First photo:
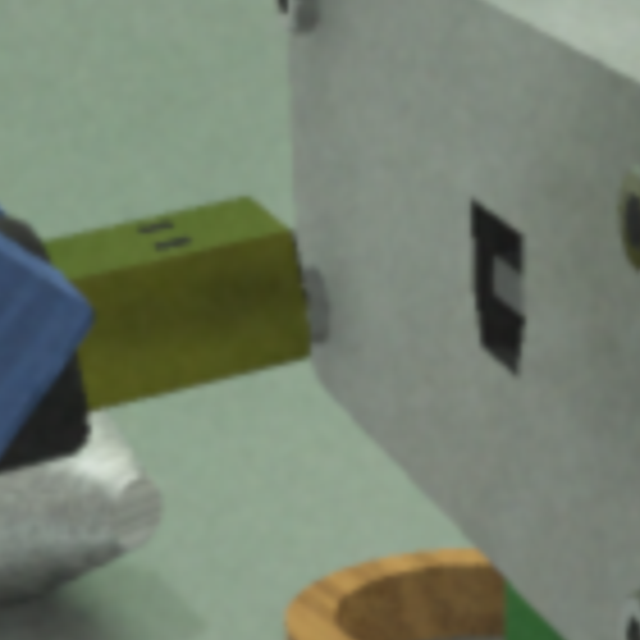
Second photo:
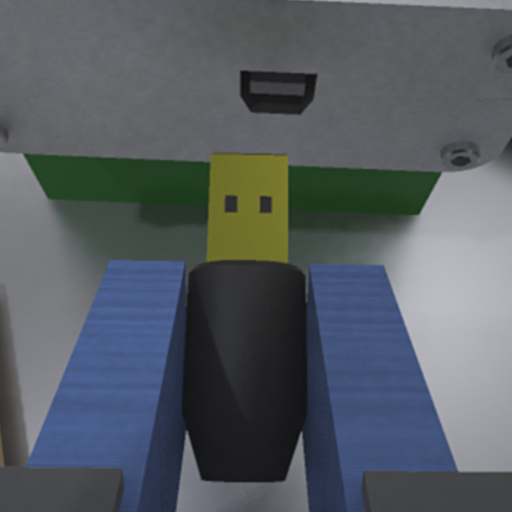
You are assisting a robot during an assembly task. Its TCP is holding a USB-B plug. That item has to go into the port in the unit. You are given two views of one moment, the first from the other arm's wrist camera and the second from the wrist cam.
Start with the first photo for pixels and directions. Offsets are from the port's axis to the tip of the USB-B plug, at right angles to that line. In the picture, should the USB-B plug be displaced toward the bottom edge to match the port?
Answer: Yes

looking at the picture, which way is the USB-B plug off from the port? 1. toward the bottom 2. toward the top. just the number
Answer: 2

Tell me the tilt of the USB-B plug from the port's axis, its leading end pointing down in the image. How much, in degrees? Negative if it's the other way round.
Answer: -8

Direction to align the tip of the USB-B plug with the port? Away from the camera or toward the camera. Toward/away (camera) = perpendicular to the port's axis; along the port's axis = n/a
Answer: toward

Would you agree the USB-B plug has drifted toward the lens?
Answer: No

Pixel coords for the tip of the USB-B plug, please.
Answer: x=285, y=277

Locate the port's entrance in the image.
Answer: x=497, y=289

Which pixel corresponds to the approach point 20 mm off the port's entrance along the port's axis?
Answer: x=112, y=324

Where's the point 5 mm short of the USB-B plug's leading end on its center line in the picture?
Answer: x=191, y=300

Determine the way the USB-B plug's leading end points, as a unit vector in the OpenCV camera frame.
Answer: [0.88, -0.25, 0.41]

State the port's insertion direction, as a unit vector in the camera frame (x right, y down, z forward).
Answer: [0.89, -0.11, 0.43]

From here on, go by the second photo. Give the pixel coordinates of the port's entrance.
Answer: x=277, y=93

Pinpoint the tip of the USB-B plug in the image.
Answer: x=249, y=166

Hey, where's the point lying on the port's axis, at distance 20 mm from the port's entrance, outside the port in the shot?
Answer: x=272, y=250

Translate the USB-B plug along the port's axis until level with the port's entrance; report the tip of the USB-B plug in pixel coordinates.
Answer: x=253, y=88

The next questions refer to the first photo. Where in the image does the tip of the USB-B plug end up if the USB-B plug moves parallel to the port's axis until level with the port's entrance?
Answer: x=480, y=260

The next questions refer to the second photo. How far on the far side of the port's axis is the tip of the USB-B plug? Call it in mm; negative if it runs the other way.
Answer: -1
